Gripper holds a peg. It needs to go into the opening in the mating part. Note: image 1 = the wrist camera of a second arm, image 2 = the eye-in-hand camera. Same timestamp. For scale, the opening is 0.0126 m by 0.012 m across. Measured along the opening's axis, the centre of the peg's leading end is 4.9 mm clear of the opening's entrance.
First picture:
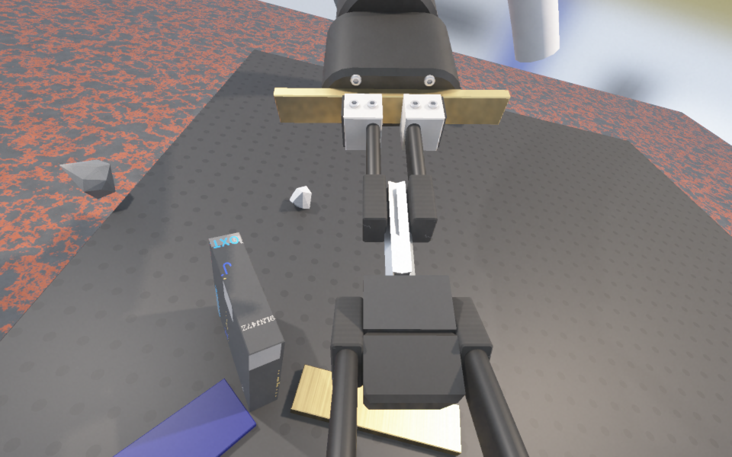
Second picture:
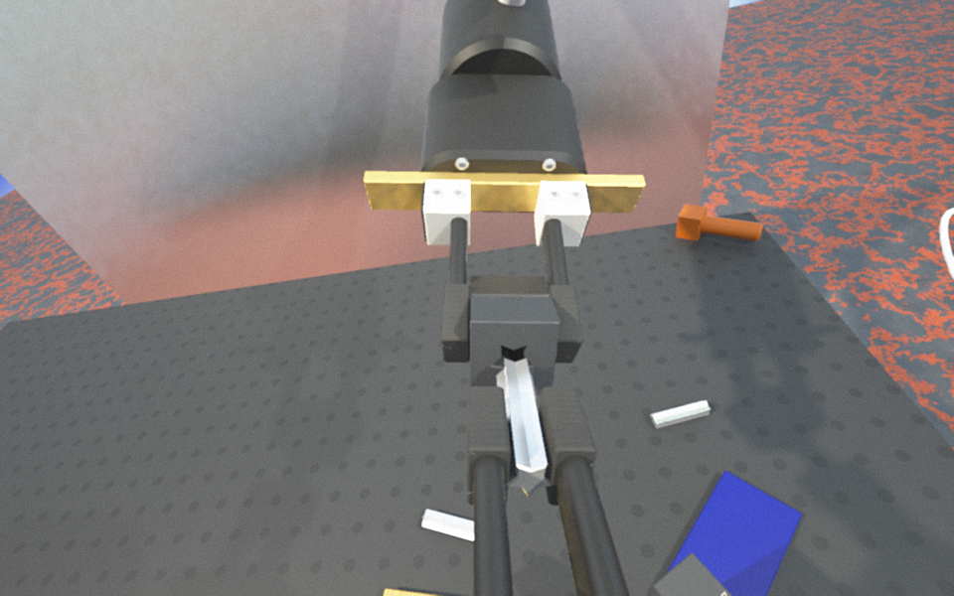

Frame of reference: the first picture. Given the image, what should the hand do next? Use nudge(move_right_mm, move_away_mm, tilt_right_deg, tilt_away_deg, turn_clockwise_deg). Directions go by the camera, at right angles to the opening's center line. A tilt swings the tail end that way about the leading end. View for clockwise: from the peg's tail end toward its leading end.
nudge(0.0, 0.0, 0, 0, 0)
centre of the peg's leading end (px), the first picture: (401,277)
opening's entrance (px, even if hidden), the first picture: (401,291)
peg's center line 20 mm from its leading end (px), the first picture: (398,229)
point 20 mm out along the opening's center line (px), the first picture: (398,240)
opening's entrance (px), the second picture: (513,360)
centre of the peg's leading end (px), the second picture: (514,370)
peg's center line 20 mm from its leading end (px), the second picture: (521,416)
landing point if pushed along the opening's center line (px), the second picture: (513,360)
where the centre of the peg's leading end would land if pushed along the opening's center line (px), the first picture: (401,291)
